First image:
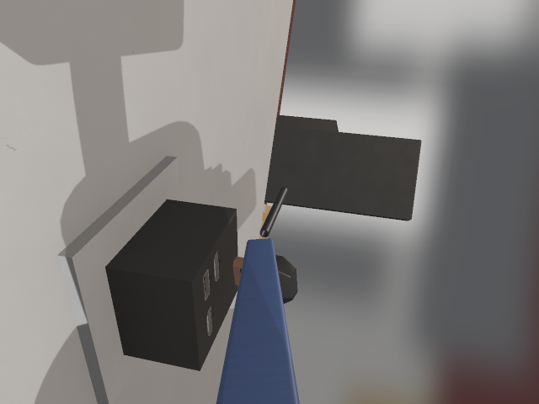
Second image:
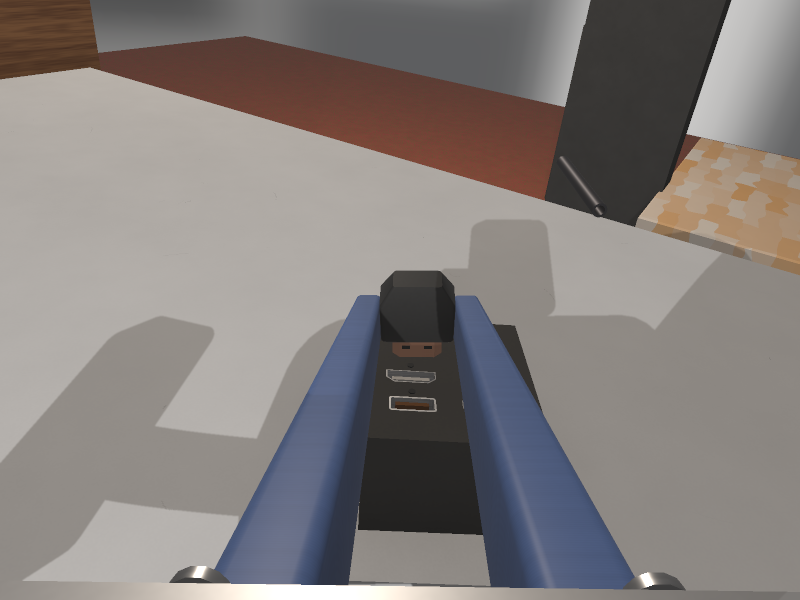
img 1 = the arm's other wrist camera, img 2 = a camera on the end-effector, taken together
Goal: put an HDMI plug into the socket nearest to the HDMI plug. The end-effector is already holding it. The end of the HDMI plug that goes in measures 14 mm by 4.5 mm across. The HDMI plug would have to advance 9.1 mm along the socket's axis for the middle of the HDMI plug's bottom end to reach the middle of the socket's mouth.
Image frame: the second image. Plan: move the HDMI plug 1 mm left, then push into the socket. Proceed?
Not yet. Tilt the HDMI plug's back end 5 deg right and 11 deg farther from the camera, pivoting on its leading end. Then make that move, and guide it straight in.
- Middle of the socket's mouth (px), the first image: [216, 267]
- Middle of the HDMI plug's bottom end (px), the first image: [236, 272]
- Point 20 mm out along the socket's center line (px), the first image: [259, 274]
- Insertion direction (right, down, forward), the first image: [-0.97, -0.13, 0.20]
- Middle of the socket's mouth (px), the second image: [411, 376]
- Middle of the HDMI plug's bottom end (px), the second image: [416, 352]
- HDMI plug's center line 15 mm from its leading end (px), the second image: [417, 314]
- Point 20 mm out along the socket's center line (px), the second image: [418, 320]
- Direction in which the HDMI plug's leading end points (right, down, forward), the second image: [0.01, 0.74, 0.67]
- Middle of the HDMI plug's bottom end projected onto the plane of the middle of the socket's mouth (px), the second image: [413, 376]
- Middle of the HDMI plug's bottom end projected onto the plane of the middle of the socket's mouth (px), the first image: [216, 269]

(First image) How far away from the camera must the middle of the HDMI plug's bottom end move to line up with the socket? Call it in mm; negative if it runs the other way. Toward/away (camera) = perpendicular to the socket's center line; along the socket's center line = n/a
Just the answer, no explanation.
-1

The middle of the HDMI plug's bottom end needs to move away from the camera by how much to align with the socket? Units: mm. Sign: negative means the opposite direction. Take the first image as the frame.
-1
